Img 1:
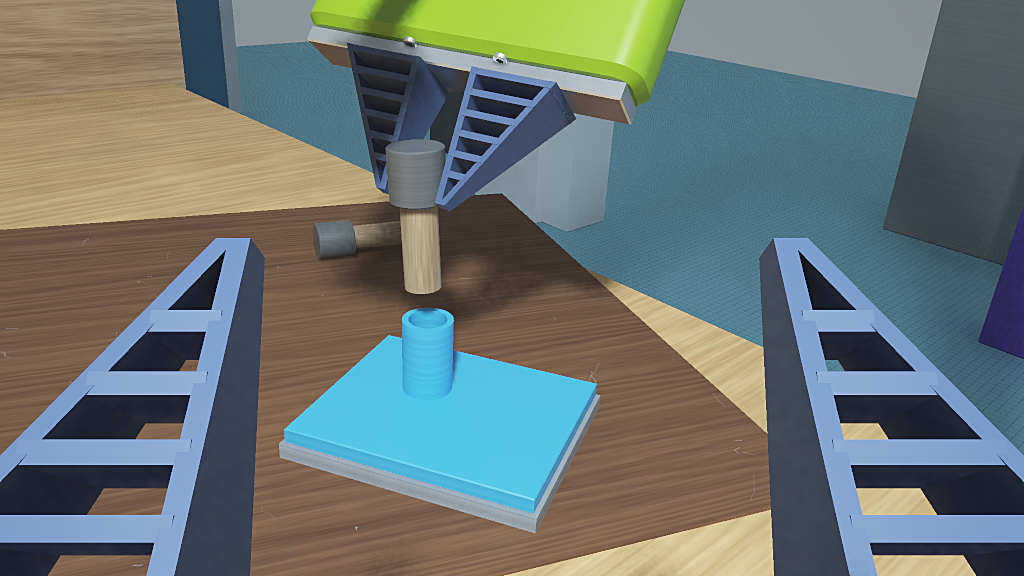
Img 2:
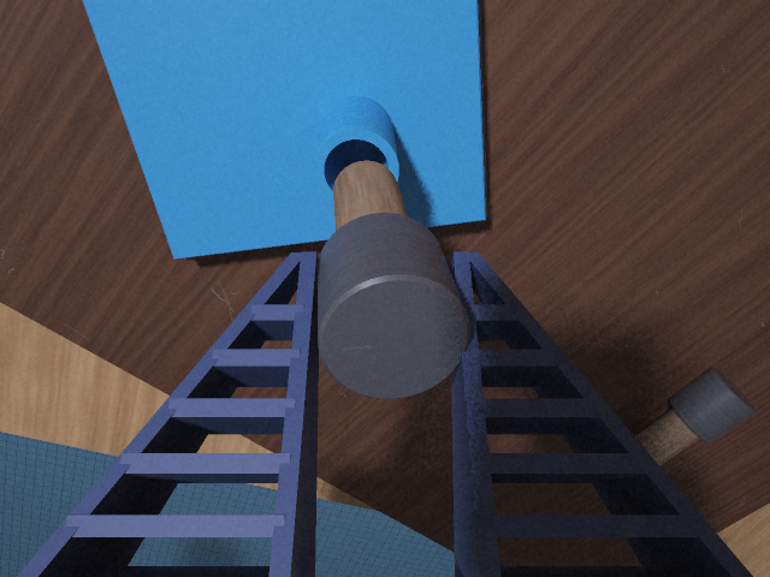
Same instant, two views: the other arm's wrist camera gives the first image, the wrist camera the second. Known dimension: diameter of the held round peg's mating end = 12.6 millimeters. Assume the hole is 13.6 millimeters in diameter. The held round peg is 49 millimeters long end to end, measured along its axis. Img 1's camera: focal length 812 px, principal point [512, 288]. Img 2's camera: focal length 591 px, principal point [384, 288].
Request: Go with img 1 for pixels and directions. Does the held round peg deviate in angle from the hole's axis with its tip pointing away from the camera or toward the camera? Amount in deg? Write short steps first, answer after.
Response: If it were straight, the held round peg would be seen about 65° from end-on
It's seen about 67° from end-on
Its tail end leans 67 - 65 = 2° away from the camera, so its tip points toward the camera
So: Toward, 2°
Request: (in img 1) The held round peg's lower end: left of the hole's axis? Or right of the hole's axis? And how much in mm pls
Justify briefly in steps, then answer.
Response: Tip at [423, 286], hole at [427, 319]
Gap along the axis ≈ 12.1 mm
Pushed straight in, it lands at [423, 318]
Its miss has a component of 4.9 px left
Scale that way ≈ 2.89 px/mm
Offset = 4.9 / 2.89 = 1.7 mm
So: Left, 1.7 mm
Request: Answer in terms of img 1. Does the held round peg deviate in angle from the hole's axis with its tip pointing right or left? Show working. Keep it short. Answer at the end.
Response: Tip at [423, 286]
30 mm back along its center line: [418, 202]
If it were straight, that would be at [423, 203]
The difference has a component of 5.3 px left
At about 3.08 px/mm, that's 5.3 / 3.08 = 1.7 mm
Its tail end leans asin(1.7 / 30) = 3° that way, so its tip points right
So: Right
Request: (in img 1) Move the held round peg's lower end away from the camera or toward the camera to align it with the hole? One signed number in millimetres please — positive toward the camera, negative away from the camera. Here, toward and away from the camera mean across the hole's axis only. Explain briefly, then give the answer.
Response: Img 1: tip at [423, 286], hole at [427, 319]
Img 2: tip at [365, 192], hole at [356, 171]
Let g be the gap along the axis, d the offset away from img 1's camera, and s the offset to the right in img 1
s ≈ -1.7 mm
In img 1 it looks 11.1 mm out along the axis: 0.89 g + 0.46 d = 11.1
In img 2 it looks 3.9 mm out along the axis: 0.34 g + 0.77 d + 0.54 s = 3.9
Solving: g = 12.0 mm, d = 1.0 mm
So: 1.0
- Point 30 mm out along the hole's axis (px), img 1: [428, 238]
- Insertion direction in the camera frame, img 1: [-0.05, 0.90, 0.42]
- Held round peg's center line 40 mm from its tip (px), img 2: [387, 304]
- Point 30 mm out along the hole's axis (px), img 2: [355, 234]
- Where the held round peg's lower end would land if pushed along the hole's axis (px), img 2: [365, 170]
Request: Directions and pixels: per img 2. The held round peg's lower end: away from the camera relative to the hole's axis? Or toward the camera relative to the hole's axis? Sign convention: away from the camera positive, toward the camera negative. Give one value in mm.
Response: -0.3
